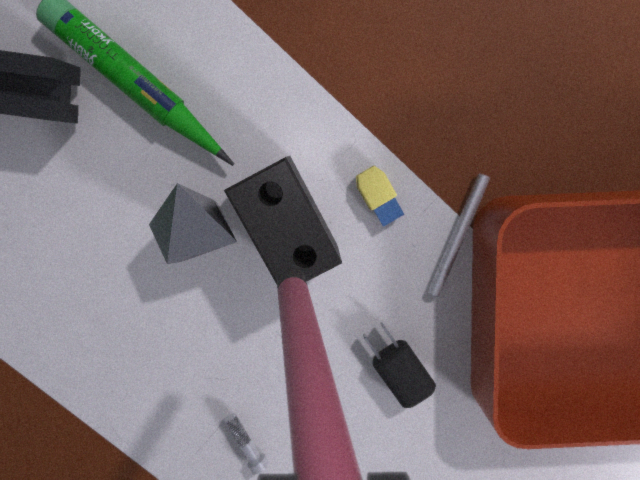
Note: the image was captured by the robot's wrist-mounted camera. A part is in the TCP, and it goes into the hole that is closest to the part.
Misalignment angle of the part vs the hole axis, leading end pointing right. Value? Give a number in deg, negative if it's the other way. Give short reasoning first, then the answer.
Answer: Leading end at [291, 280]
50 mm back along its center line: [300, 333]
If it were straight, that would be at [283, 326]
The difference has a component of 16.8 px right
At about 3.61 px/mm, that's 16.8 / 3.61 = 4.7 mm
Its rear end leans asin(4.7 / 50) = 5° that way, so its leading end points left
So: -5
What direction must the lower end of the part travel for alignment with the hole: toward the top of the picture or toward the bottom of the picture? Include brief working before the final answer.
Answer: Leading end at [291, 280], hole at [304, 256]
Gap along the axis ≈ 60.4 mm
Pushed straight in, it lands at [296, 249]
Its miss has a component of 7.5 px toward the top of the picture
Scale that way ≈ 1.99 px/mm
Offset = 7.5 / 1.99 = 3.8 mm
So: Down
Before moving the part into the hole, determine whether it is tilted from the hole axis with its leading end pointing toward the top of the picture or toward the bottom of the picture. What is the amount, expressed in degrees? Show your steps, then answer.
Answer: Leading end at [291, 280]
50 mm back along its center line: [300, 333]
If it were straight, that would be at [283, 326]
The difference has a component of 7.2 px toward the bottom of the picture
At about 3.44 px/mm, that's 7.2 / 3.44 = 2.1 mm
Its rear end leans asin(2.1 / 50) = 2° that way, so its leading end points toward the top of the picture
So: Up, 2°
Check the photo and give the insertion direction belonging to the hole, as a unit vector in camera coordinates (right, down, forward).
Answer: [-0.02, -0.17, 0.98]
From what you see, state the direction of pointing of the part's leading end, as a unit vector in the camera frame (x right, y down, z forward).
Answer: [-0.11, -0.21, 0.97]
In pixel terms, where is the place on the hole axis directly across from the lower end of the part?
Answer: [302, 290]
